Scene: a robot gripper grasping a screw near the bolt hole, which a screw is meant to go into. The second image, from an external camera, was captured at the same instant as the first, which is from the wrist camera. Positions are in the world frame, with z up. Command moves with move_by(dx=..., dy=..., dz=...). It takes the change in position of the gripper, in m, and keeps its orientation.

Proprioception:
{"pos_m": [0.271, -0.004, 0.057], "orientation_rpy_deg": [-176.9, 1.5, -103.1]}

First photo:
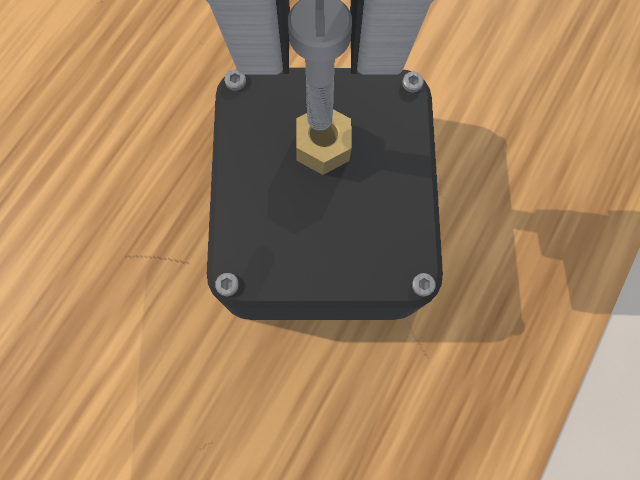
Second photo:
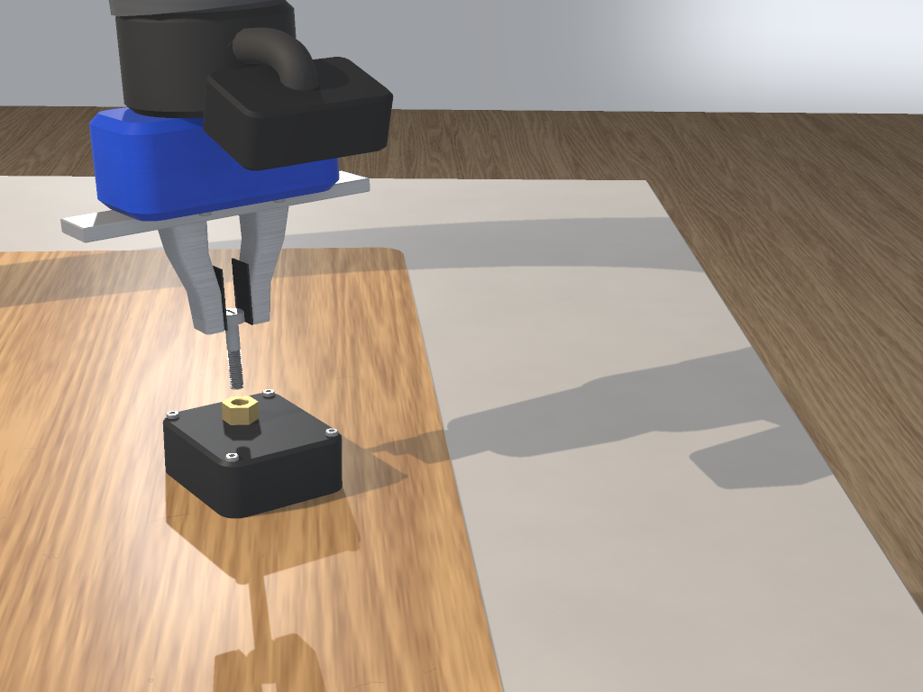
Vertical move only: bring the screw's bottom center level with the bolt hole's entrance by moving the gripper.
move_by(dx=0.000, dy=0.000, dz=-0.007)
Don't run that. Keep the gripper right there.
move_by(dx=0.000, dy=0.000, dz=0.000)
